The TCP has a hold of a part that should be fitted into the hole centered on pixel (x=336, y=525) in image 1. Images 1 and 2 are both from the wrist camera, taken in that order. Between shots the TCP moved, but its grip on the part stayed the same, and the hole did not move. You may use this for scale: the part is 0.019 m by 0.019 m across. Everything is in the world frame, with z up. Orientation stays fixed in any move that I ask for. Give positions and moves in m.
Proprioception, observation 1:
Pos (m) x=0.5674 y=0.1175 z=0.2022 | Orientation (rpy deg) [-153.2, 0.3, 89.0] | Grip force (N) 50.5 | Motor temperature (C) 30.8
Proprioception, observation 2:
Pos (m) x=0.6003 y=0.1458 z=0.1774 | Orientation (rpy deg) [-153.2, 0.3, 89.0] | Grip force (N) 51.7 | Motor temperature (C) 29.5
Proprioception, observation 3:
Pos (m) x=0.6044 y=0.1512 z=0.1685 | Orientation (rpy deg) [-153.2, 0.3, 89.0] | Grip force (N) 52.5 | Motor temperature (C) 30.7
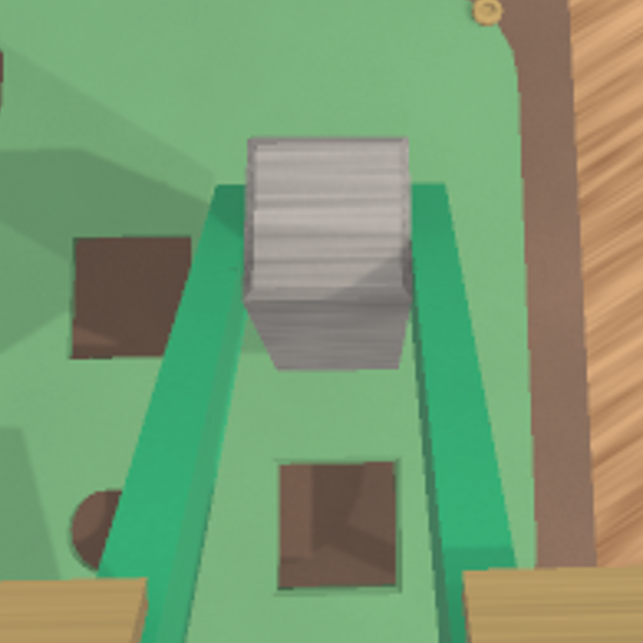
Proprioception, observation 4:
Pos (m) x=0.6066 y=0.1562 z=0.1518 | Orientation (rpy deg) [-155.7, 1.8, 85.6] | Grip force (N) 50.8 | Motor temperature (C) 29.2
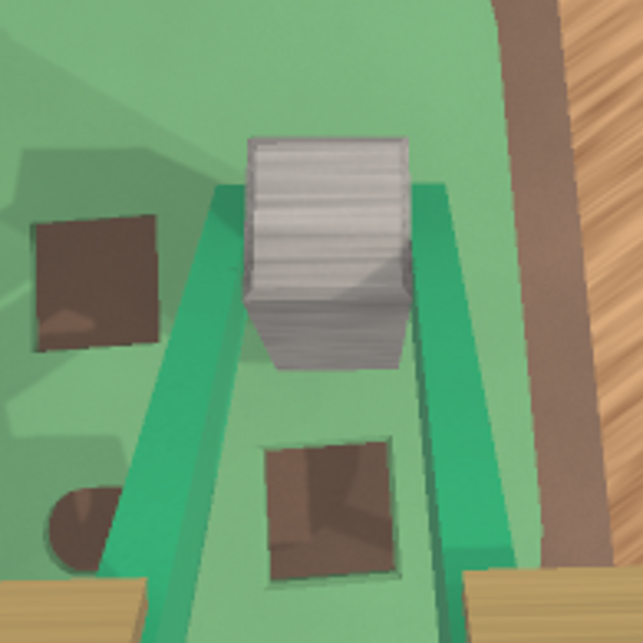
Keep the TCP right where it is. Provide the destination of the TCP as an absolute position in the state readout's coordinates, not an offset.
x=0.6066 y=0.1562 z=0.1518

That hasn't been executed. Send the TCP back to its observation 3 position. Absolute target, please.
x=0.6044 y=0.1512 z=0.1685
